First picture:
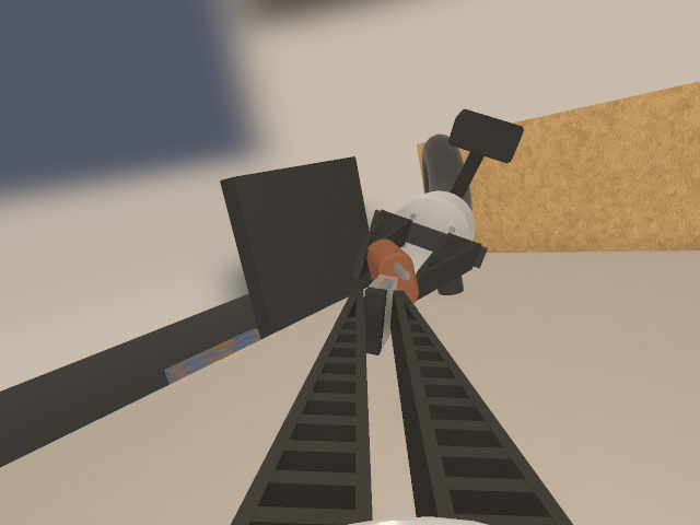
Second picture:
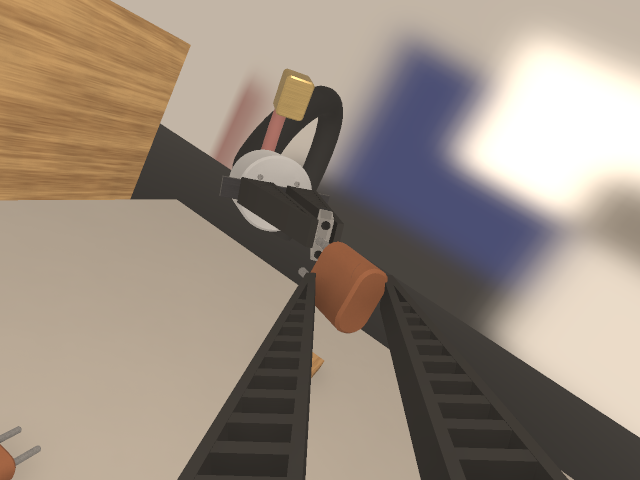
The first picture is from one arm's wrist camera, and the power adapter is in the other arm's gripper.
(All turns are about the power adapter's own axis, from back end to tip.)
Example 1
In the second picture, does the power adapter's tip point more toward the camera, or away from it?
away
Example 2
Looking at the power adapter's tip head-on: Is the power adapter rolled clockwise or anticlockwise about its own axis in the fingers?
anticlockwise
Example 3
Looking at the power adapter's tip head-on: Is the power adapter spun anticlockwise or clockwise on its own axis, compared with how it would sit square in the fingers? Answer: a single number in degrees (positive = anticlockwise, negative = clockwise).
32
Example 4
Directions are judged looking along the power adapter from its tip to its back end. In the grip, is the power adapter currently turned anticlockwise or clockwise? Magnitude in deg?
anticlockwise, 32°
